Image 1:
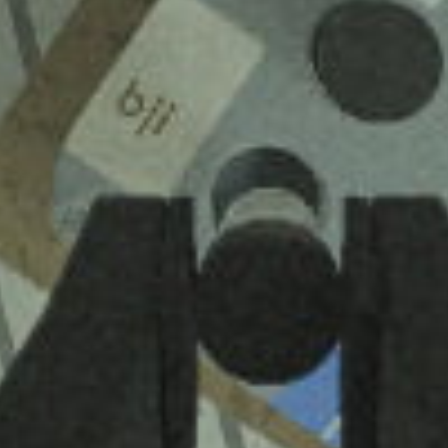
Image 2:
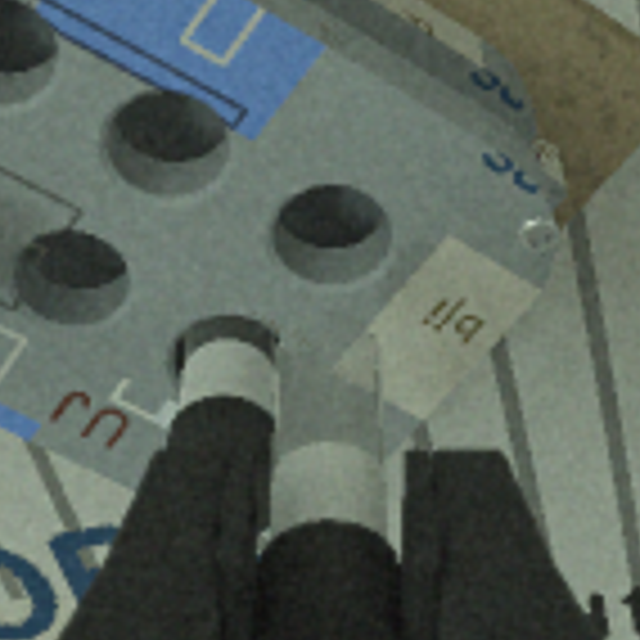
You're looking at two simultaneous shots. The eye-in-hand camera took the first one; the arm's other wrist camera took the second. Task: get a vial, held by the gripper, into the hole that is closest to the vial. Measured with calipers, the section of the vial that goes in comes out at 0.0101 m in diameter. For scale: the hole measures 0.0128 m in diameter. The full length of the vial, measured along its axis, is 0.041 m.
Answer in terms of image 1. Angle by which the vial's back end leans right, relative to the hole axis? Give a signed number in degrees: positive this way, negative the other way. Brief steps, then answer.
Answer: Tip at (268, 235)
30 mm back along its center line: (268, 287)
If it were straight, that would be at (268, 287)
The difference has a component of 0.1 px right
At about 11.88 px/mm, that's 0.1 / 11.88 = 0.0 mm
Its back end leans asin(0.0 / 30) = 0° that way
=> 0
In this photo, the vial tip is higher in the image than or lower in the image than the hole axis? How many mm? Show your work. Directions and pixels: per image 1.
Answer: Tip at (268, 235), hole at (265, 203)
Gap along the axis ≈ 20.1 mm
Pushed straight in, it lands at (268, 209)
Its miss has a component of 6.1 px down in the image
Scale that way ≈ 8.8 px/mm
Offset = 6.1 / 8.8 = 0.7 mm
=> Lower, 0.7 mm
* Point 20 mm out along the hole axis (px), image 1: (265, 228)
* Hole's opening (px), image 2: (332, 240)
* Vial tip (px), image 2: (328, 349)
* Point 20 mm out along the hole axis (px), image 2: (332, 354)
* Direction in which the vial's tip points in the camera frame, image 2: [0.00, -0.70, 0.71]
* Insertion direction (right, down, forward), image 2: [0.00, -0.70, 0.71]
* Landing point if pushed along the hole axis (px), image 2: (328, 234)
